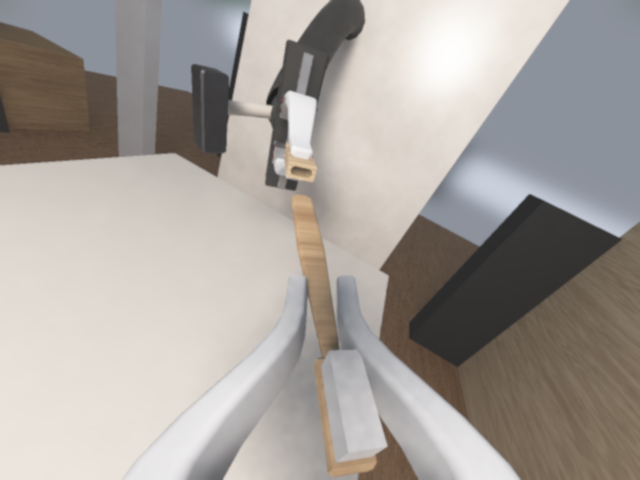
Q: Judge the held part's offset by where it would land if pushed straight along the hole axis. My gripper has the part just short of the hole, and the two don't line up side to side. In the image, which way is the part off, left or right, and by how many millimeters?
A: Left, 3.6 mm
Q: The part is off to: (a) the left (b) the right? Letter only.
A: a
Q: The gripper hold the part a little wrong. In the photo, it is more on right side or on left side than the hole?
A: Left side
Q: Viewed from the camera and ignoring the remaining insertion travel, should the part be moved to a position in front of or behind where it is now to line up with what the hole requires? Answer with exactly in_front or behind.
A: in_front
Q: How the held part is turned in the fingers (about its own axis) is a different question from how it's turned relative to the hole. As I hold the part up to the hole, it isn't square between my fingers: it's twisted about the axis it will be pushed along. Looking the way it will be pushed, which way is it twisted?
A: Clockwise
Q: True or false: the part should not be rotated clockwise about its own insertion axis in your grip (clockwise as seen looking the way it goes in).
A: True
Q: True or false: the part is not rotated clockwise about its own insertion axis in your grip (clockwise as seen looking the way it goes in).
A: False
